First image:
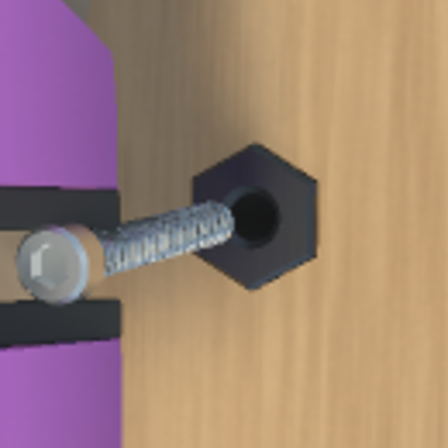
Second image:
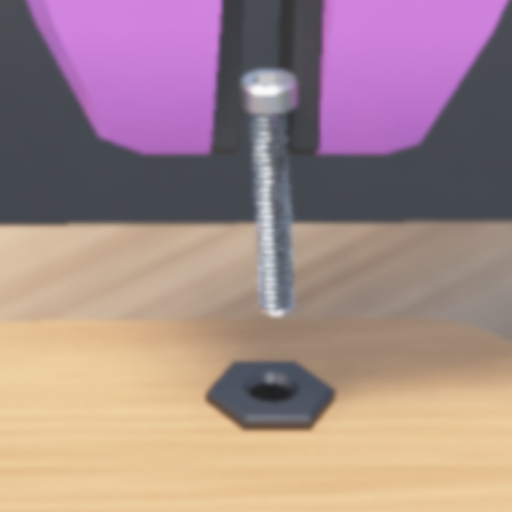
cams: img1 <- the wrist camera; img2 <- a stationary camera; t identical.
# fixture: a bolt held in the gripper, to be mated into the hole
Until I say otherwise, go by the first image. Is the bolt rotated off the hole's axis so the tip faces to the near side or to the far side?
near side
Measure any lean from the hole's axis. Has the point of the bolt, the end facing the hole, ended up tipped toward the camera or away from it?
Toward the camera
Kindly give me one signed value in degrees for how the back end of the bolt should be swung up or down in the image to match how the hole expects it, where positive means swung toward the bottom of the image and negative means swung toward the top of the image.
-5°
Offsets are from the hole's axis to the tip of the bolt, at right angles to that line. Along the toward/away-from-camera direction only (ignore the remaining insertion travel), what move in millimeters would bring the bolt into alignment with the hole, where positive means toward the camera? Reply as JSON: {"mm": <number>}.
{"mm": -0.7}
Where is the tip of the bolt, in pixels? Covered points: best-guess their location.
[215, 222]
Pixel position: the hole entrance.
[249, 217]
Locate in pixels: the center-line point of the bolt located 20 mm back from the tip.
[56, 264]
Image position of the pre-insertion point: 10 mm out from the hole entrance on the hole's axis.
[195, 221]
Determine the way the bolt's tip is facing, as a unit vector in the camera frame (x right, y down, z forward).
[0.21, -0.13, 0.97]
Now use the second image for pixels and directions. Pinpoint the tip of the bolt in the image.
[277, 308]
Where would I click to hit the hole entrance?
[271, 387]
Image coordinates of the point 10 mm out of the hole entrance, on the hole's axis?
[278, 285]
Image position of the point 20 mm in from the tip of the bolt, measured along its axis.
[268, 87]
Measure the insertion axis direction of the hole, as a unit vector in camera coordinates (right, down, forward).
[-0.01, 0.86, 0.51]
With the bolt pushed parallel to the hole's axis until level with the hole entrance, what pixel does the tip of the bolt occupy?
[271, 391]
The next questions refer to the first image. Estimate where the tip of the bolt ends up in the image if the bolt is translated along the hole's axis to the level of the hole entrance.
[258, 218]
